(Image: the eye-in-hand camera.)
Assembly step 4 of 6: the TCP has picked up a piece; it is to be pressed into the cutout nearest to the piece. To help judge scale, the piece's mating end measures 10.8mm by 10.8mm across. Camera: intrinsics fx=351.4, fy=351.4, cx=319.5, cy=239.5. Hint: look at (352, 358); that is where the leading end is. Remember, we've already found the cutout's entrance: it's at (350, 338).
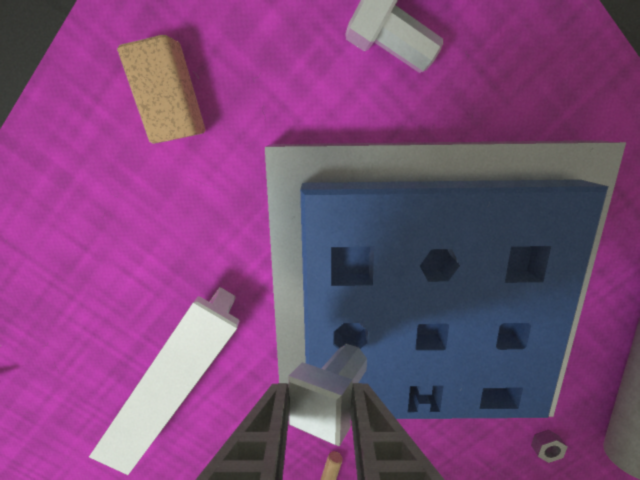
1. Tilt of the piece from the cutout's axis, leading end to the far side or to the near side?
Far side
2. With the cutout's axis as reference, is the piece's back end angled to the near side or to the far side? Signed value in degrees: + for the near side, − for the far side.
8
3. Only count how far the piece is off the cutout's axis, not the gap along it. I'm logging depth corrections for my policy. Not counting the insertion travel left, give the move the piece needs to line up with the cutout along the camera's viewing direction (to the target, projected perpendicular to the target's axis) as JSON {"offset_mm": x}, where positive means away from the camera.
{"offset_mm": -1.7}
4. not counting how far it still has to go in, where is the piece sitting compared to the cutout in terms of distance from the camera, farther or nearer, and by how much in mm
farther, 1.7 mm
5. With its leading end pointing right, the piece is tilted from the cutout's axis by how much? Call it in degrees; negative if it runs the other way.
27
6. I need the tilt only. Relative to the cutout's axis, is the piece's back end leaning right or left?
Left
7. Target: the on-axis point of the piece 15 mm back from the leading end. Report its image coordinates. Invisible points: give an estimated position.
(334, 383)
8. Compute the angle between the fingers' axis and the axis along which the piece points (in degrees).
28
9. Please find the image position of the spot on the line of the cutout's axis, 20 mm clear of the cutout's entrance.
(356, 375)
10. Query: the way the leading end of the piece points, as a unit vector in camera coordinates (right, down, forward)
[0.47, -0.23, 0.85]
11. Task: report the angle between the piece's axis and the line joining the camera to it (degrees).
39
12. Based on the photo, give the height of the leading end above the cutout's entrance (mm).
9.4
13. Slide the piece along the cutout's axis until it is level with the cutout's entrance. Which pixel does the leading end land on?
(350, 341)
